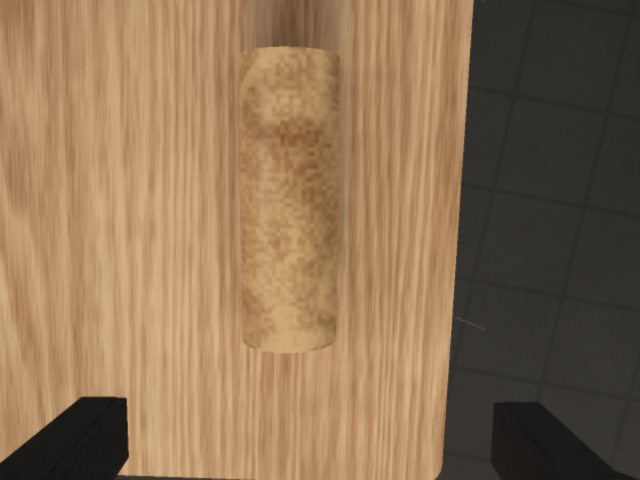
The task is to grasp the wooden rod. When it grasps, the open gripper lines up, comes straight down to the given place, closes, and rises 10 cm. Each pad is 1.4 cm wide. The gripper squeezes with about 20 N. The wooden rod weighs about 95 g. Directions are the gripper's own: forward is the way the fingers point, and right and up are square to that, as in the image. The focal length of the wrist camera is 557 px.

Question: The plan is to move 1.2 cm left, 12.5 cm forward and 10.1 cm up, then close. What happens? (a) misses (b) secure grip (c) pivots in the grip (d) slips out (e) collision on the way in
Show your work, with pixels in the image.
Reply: Open fingertips: (196, 53) and (382, 55)
Their height above the table: 2.0 cm
Way in: clear.
The fingers overlap it by 2.2 cm from their tips.
Width at the pads: 4.0 cm
Once gripped, the pads press on it head-on.
Weight: about 95 g
Center of mass: (289, 202), 5.8 cm horizontally from the middle of where it's gripped
The pads can hold that.
Answer: b
